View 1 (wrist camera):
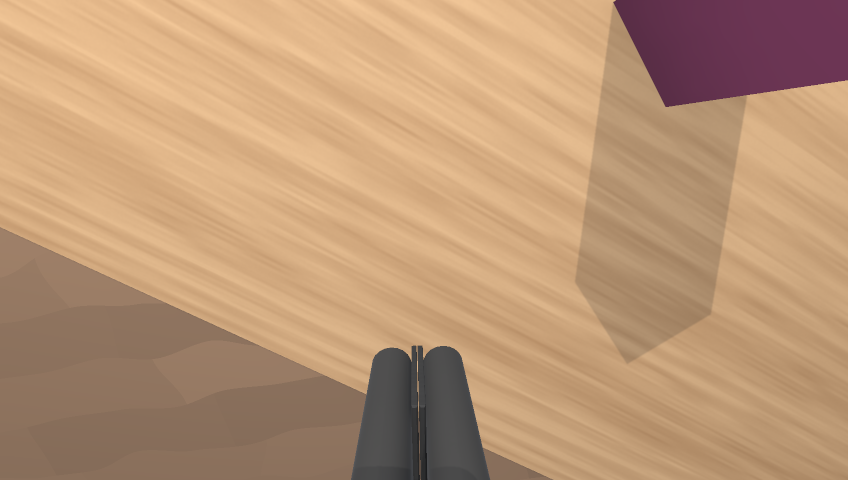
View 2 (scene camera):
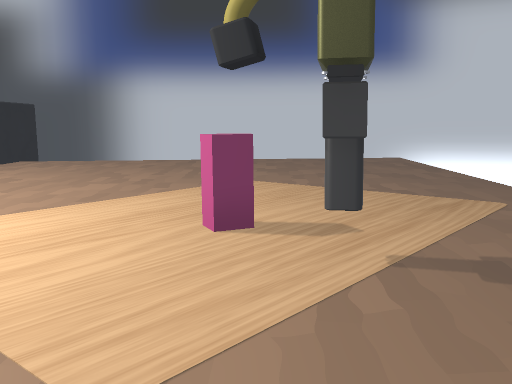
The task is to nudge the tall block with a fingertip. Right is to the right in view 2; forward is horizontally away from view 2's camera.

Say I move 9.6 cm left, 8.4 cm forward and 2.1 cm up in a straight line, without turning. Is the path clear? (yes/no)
no
